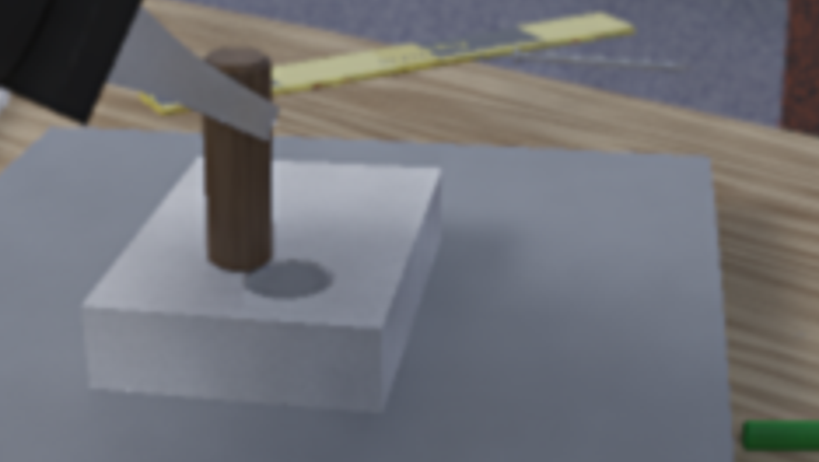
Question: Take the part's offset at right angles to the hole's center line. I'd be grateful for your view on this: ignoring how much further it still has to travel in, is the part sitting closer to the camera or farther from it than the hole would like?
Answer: farther
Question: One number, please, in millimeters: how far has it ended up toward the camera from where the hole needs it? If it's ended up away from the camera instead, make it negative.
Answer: -7.5 mm
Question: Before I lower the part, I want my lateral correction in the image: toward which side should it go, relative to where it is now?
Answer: The right.
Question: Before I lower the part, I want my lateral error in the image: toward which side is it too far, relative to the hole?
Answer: The left.
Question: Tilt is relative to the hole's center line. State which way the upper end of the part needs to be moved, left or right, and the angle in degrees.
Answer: Left, 2 degrees
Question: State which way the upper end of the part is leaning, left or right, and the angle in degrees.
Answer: Right, 2 degrees
